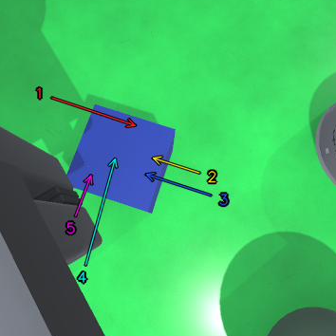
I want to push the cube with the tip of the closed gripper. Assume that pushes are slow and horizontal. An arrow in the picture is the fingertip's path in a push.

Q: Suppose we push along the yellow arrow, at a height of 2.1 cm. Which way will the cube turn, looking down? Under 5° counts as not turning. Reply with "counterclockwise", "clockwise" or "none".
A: counterclockwise
